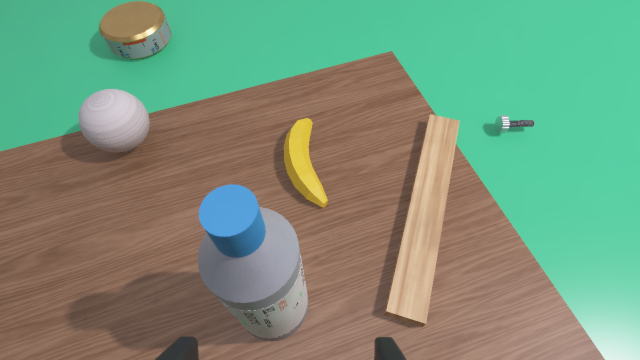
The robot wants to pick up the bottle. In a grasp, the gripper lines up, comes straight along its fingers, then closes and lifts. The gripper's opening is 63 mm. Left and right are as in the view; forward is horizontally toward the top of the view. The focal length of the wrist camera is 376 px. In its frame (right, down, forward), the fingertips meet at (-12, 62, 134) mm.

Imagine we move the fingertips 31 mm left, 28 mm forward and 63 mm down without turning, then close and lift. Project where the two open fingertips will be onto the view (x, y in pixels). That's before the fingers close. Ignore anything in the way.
(184, 312) and (301, 312)

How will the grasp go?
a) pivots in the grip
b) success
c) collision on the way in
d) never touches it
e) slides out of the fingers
d

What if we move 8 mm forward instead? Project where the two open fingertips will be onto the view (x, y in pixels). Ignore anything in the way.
(201, 328) and (372, 328)

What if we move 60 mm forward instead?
(221, 205) and (363, 204)

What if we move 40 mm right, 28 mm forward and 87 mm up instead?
(295, 135) and (612, 132)

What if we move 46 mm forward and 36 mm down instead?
(234, 263) and (359, 263)
